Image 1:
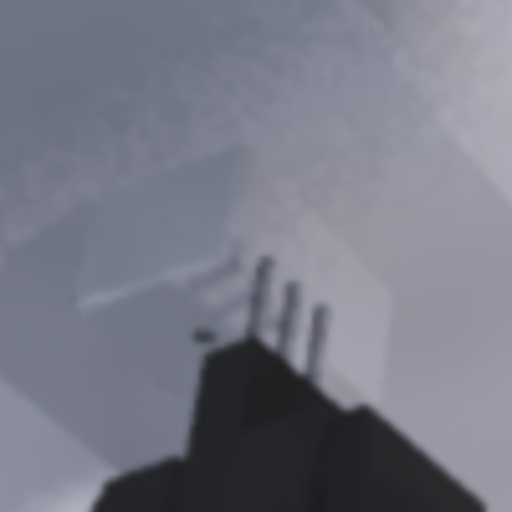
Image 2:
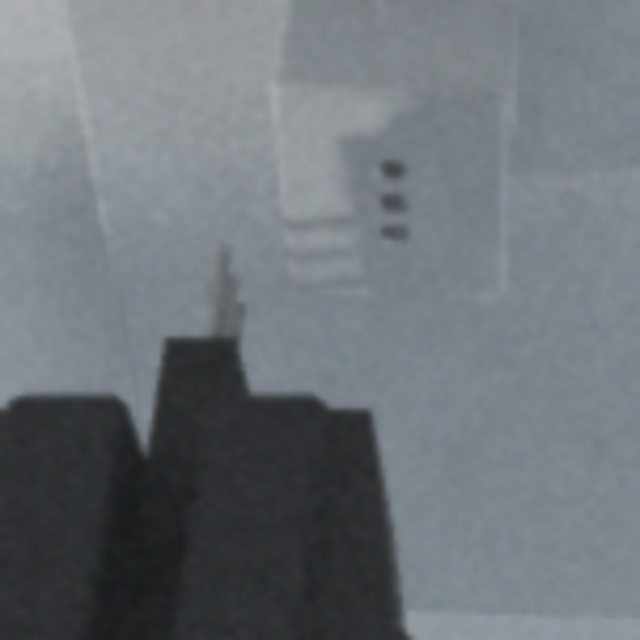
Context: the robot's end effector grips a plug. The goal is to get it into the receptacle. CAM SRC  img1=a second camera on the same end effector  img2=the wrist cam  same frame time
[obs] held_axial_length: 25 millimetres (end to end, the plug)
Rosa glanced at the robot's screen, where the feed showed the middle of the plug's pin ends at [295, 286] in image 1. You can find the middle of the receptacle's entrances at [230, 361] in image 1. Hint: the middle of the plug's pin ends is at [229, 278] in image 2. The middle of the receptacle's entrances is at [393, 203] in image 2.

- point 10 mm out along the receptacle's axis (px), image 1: [206, 498]
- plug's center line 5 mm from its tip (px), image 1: [284, 355]
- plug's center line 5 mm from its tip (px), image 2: [218, 355]
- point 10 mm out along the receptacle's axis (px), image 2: [378, 361]
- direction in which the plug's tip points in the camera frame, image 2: [0.00, -0.80, 0.60]
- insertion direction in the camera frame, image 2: [0.00, -0.80, 0.60]
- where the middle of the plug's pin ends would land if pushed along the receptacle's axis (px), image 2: [232, 262]
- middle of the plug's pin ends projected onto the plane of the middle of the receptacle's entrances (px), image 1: [297, 271]
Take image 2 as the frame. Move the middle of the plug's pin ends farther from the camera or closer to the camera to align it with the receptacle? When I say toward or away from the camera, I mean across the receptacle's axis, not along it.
closer
